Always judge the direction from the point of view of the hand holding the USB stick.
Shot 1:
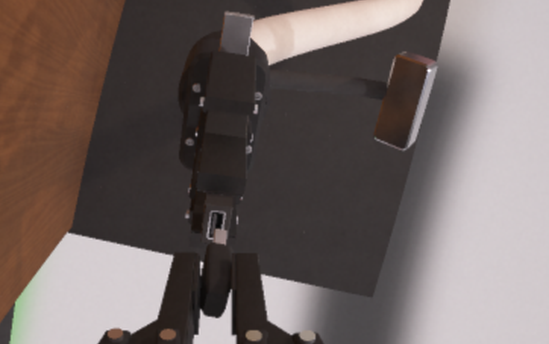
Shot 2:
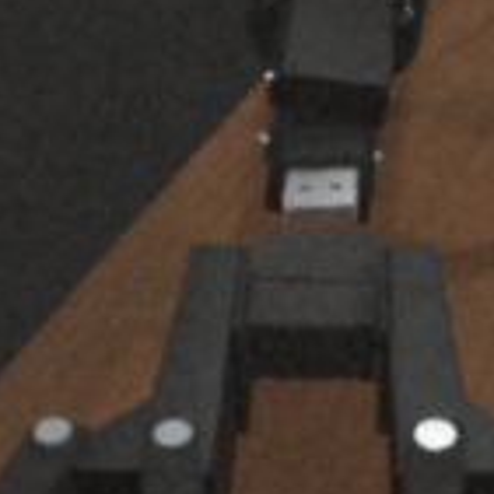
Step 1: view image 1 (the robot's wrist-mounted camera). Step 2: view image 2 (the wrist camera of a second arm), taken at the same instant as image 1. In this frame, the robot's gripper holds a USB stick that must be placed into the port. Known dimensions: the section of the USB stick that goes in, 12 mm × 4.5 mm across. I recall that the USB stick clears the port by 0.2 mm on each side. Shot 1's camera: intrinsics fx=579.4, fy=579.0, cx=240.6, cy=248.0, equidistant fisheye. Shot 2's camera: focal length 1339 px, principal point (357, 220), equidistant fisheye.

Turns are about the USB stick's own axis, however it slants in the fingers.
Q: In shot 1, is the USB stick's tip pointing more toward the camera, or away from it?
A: Away
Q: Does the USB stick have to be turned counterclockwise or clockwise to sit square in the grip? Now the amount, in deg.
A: Counterclockwise, 12 degrees
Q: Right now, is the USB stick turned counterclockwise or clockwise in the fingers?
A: Clockwise
